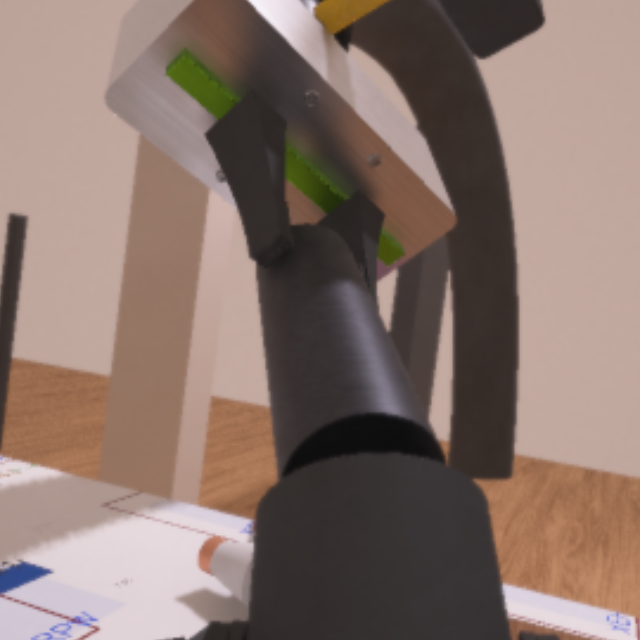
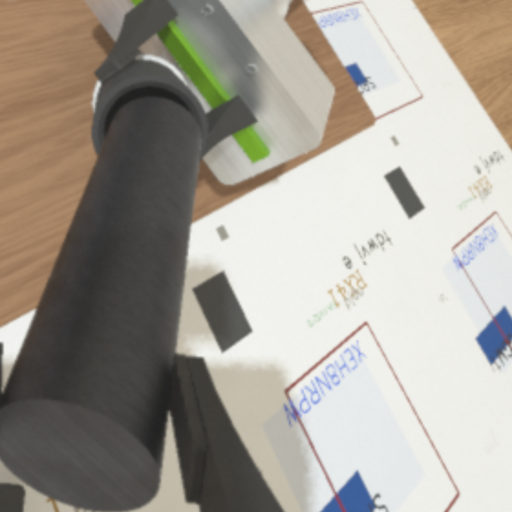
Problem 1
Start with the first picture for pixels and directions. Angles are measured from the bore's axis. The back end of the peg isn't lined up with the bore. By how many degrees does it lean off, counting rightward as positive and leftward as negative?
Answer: -8.5°
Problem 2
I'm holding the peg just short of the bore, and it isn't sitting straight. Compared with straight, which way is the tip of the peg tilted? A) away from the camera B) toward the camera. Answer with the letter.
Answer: B
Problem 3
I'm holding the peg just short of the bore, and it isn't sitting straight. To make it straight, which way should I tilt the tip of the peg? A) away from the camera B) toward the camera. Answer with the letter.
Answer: A
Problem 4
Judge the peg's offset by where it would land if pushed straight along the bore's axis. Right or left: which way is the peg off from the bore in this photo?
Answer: It's off to the left.
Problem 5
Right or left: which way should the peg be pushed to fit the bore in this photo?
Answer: It should be pushed to the right.
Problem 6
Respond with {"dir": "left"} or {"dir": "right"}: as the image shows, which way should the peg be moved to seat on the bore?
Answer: {"dir": "right"}
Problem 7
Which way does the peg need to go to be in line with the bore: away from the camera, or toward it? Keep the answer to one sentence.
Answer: It needs to go away from the camera.
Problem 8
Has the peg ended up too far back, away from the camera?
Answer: No
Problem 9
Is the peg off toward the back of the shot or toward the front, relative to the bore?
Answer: Toward the front
